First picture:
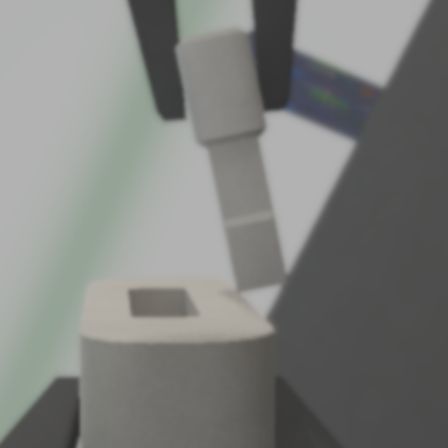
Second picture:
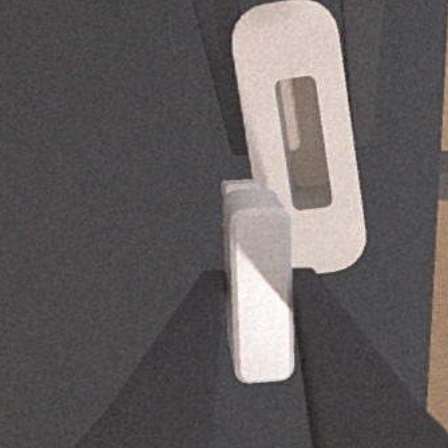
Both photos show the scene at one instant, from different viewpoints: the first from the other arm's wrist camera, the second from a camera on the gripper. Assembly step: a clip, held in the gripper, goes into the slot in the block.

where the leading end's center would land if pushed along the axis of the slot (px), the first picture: (260, 283)
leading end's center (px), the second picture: (240, 235)
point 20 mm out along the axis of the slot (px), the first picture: (159, 159)
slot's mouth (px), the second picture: (303, 144)
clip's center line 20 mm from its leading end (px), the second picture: (250, 264)

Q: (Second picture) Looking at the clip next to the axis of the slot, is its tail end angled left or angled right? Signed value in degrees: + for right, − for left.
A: 11

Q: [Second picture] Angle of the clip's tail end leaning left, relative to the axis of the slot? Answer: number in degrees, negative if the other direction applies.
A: -11
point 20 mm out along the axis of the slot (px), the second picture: (302, 163)
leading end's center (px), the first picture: (260, 277)

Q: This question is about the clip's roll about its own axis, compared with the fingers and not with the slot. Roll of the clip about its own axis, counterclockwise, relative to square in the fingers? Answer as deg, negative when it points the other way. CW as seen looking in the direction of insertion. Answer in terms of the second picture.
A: 0

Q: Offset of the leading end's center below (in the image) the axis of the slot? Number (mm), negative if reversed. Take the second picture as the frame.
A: 21.0

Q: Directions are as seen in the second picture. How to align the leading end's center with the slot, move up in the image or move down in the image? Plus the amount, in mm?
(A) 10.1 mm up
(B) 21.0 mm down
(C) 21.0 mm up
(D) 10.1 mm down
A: C
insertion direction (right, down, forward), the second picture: [0.08, -0.16, 0.98]
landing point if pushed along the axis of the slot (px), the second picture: (240, 234)

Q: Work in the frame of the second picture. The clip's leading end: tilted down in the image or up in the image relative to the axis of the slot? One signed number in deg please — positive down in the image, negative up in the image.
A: 1

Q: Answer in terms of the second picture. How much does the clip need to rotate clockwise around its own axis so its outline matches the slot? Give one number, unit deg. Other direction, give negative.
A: -7

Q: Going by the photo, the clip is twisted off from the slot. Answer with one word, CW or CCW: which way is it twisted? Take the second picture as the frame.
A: CW
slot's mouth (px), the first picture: (160, 301)
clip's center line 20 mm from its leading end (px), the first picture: (235, 156)
